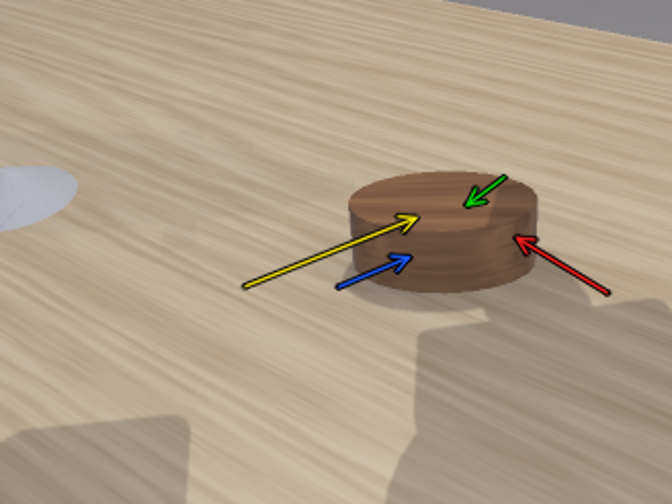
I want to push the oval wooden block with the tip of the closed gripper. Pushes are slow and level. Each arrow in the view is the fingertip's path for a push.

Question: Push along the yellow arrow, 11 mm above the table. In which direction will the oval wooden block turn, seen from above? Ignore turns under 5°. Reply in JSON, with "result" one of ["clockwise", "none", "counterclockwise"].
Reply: {"result": "clockwise"}
